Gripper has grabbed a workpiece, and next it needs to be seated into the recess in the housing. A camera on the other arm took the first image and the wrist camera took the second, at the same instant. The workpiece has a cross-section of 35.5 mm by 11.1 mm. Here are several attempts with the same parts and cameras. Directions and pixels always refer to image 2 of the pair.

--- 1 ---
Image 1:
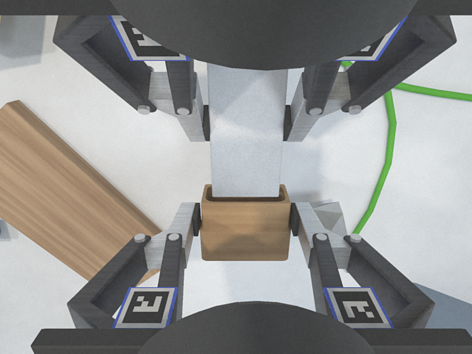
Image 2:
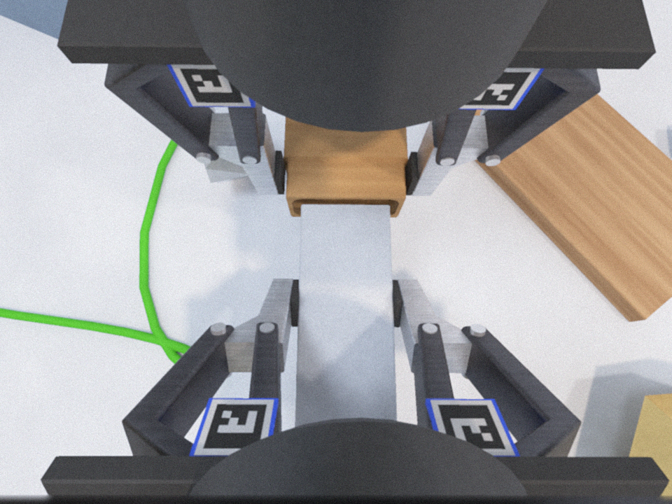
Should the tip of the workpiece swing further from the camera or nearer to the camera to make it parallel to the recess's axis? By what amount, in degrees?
0°
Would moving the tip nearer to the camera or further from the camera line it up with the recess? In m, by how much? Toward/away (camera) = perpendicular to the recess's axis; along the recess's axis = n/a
0.000 m
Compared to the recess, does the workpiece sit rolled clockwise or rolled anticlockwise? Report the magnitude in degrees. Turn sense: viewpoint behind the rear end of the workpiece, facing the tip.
0°
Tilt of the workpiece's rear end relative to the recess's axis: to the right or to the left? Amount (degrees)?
0°
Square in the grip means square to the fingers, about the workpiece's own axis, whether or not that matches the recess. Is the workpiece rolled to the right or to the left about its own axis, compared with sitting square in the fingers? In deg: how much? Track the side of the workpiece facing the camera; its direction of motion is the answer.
0°
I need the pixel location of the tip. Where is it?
(345, 209)
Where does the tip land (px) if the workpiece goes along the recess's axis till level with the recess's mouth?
(345, 208)

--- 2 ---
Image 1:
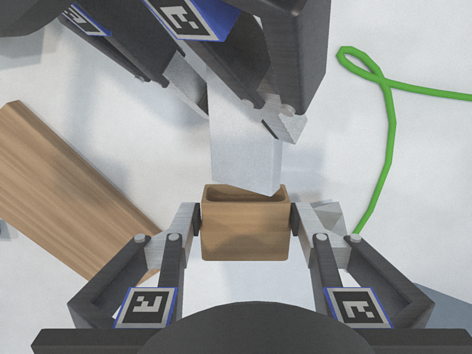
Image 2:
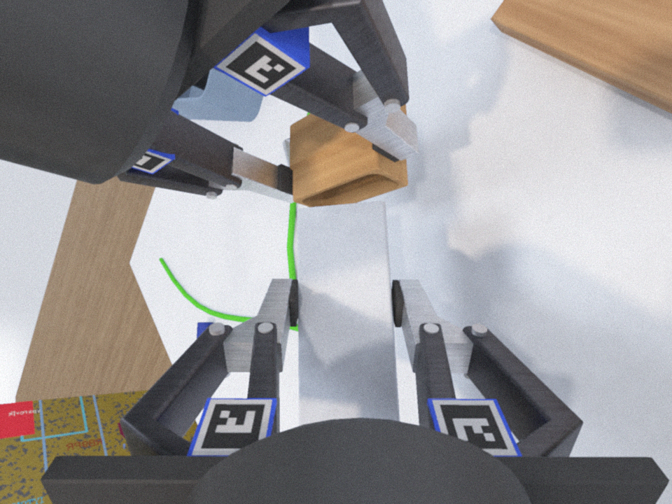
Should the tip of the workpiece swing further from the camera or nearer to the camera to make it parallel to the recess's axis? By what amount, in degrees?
0°
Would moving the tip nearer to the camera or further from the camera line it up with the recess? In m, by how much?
Further, 0.004 m
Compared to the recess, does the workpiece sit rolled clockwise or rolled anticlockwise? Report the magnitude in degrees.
Clockwise, 32°
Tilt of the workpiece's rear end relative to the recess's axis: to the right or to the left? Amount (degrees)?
0°
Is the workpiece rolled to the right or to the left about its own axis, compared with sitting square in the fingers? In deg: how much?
Left, 10°
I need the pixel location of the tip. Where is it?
(342, 209)
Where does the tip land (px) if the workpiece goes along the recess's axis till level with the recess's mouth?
(341, 190)

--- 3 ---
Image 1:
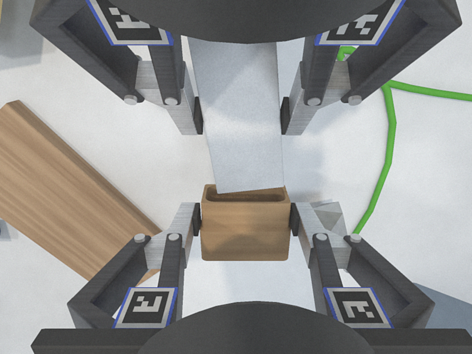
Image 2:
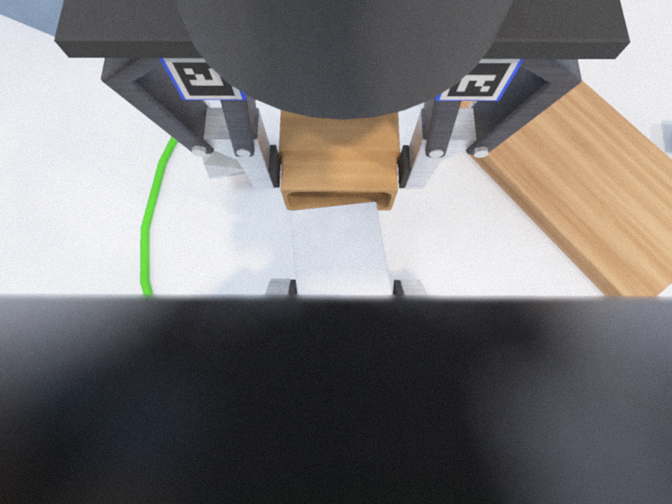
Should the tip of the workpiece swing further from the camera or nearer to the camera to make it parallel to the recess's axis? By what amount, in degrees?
Nearer, 4°
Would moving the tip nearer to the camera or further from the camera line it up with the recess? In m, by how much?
0.000 m
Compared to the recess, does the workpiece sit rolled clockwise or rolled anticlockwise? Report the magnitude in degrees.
Clockwise, 1°
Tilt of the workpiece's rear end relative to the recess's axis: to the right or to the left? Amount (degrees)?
Right, 7°
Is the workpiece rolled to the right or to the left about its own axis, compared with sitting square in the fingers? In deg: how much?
0°
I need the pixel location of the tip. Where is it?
(333, 212)
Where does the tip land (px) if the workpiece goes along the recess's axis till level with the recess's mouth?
(333, 201)

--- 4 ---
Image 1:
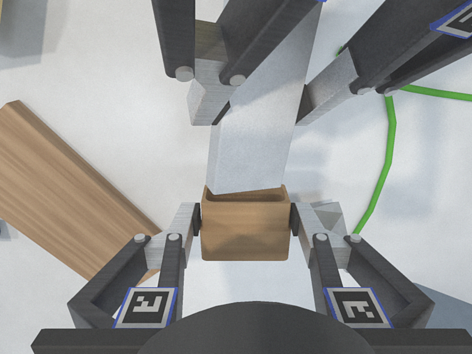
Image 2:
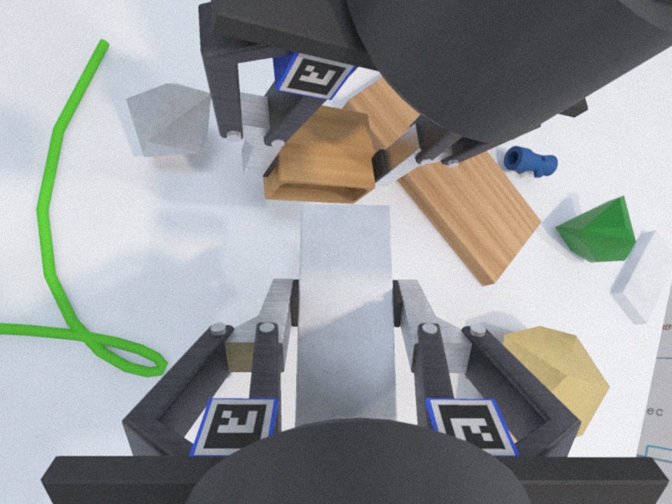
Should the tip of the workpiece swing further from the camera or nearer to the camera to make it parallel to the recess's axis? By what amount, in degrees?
Nearer, 4°
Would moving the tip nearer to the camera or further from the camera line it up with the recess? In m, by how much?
Further, 0.015 m
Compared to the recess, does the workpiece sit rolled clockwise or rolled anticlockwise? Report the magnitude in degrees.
Anticlockwise, 26°
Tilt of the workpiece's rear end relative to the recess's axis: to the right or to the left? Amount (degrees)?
Left, 7°
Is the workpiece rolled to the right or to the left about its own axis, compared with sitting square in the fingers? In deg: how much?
0°
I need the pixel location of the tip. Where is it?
(345, 209)
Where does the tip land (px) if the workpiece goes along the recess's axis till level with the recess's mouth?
(341, 177)
